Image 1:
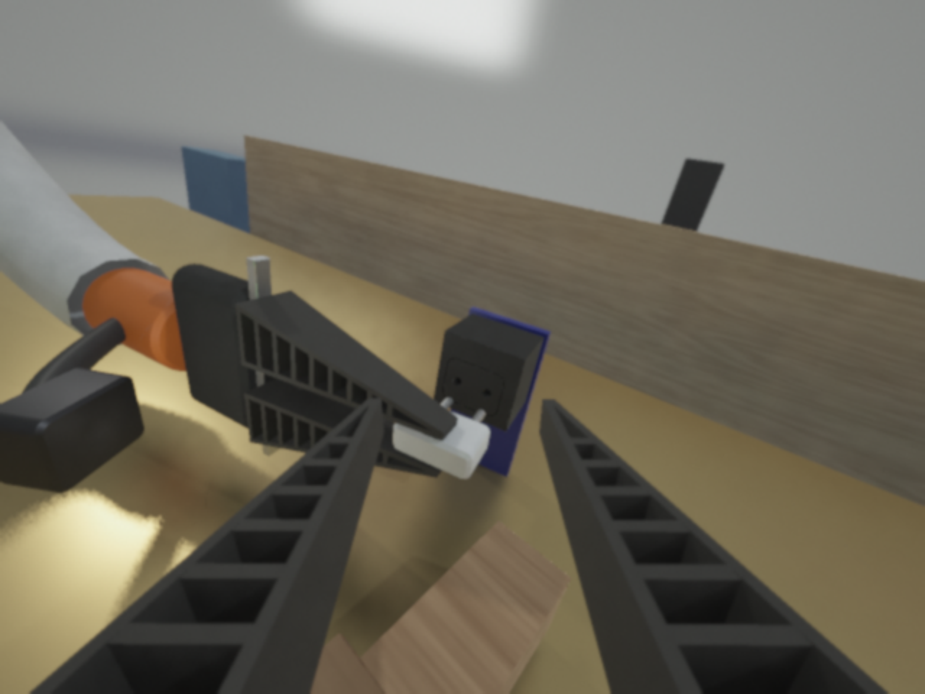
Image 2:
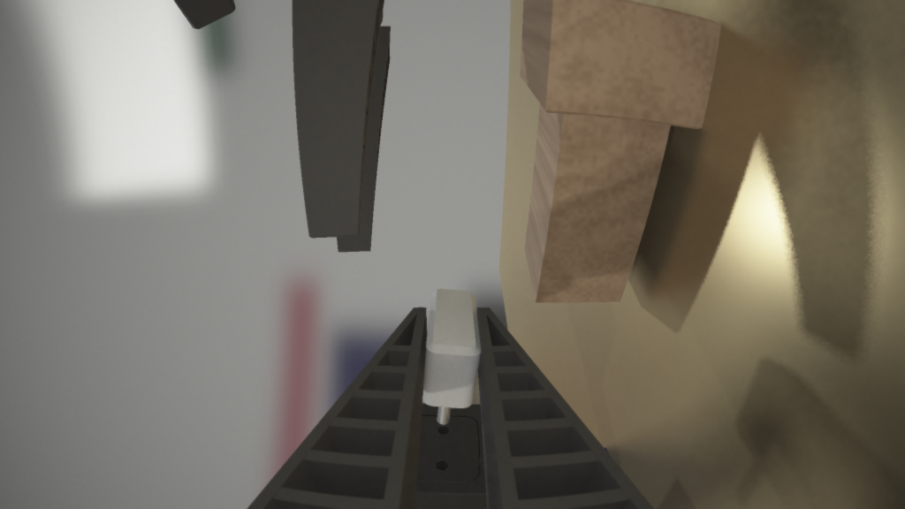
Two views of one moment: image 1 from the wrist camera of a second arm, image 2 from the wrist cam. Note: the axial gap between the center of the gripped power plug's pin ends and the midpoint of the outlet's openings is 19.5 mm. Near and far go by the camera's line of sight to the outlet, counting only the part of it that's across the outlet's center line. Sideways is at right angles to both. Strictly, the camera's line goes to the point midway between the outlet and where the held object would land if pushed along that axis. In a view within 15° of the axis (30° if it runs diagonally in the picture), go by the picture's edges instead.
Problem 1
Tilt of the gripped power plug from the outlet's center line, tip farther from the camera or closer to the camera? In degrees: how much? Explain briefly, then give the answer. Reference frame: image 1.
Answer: If it were straight, the gripped power plug would be seen about 38° from end-on
It's seen about 42° from end-on
Its rear end leans 42 - 38 = 4° farther from the camera, so its tip points closer to the camera
So: closer, 4°
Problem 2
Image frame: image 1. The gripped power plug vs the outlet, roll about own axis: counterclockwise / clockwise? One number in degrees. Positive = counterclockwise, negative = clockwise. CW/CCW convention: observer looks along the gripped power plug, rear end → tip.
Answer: 1
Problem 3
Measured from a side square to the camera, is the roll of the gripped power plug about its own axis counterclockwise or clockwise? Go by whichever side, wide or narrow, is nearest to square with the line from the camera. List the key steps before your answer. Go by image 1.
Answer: Across its tip, its midline runs from [446, 398] to [485, 414]
Square to the camera, that would run from [448, 392] to [482, 420]
So it's rolled about 23° counterclockwise
So: counterclockwise
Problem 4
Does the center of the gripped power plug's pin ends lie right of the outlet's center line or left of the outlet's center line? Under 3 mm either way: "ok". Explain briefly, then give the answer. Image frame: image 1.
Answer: Tip at [465, 406], outlet at [471, 387]
Gap along the axis ≈ 19.5 mm
Pushed straight in, it lands at [479, 390]
Its miss has a component of 8.0 px right
Scale that way ≈ 1.74 px/mm
Offset = 8.0 / 1.74 = 4.6 mm
So: right
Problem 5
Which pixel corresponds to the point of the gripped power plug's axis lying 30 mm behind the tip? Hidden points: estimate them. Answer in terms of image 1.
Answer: [438, 440]
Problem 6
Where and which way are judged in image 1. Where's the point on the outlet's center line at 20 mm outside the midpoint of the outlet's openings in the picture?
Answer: [456, 402]
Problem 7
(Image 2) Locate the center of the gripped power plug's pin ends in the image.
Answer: [443, 403]
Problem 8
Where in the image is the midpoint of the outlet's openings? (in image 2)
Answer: [442, 446]
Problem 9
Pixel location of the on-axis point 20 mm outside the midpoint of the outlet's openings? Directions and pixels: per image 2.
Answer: [442, 411]
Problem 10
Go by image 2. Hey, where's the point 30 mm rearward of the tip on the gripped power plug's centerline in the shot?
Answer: [451, 338]
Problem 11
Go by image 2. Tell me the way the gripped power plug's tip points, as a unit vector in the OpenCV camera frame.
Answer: [-0.10, 0.93, 0.35]
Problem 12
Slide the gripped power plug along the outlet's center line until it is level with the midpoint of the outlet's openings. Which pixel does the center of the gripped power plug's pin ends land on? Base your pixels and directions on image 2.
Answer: [443, 437]
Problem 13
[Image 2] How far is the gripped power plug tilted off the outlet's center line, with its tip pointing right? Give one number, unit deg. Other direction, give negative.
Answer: -6
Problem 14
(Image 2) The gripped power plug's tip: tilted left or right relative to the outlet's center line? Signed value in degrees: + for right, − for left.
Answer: -6
